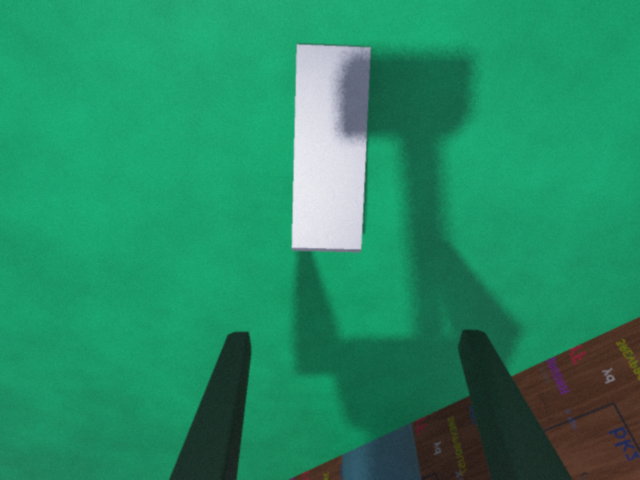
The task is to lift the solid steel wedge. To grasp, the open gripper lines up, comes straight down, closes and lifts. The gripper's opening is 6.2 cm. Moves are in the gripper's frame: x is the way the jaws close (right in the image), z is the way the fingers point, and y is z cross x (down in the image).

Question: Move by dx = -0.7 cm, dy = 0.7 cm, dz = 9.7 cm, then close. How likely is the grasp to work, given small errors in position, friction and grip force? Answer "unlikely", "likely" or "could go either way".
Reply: could go either way

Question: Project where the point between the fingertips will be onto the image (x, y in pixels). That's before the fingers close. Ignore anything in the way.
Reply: [326, 185]

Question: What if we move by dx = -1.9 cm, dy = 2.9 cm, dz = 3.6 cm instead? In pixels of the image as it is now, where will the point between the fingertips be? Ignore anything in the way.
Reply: [298, 315]

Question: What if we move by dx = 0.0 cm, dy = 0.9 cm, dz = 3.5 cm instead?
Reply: [348, 279]
